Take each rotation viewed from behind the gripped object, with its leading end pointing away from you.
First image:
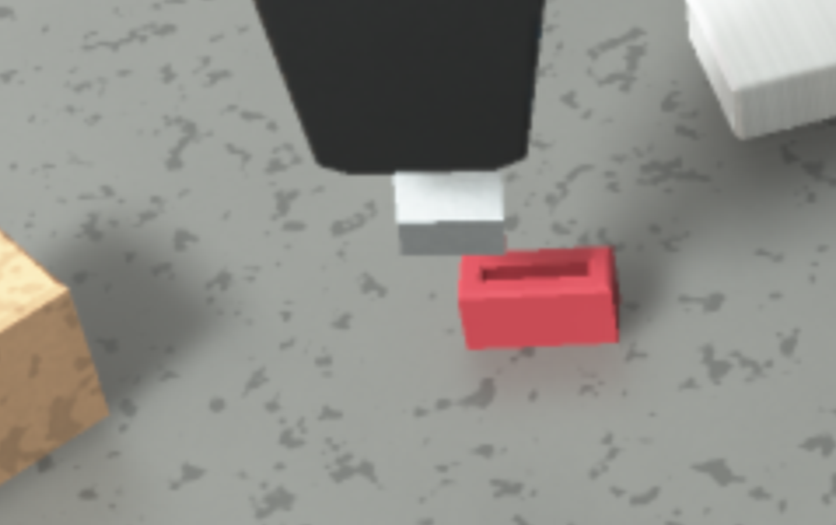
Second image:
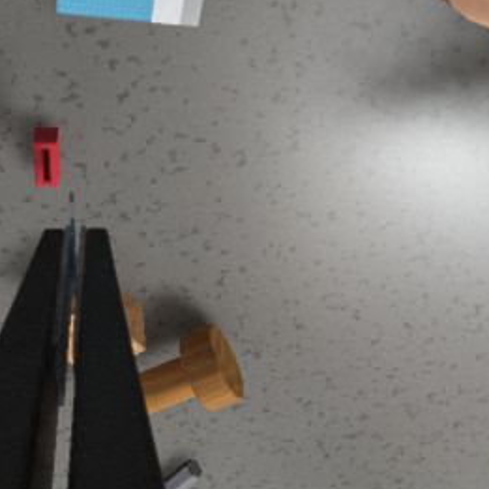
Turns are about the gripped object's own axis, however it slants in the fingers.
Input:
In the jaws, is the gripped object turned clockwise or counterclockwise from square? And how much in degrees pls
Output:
0 degrees
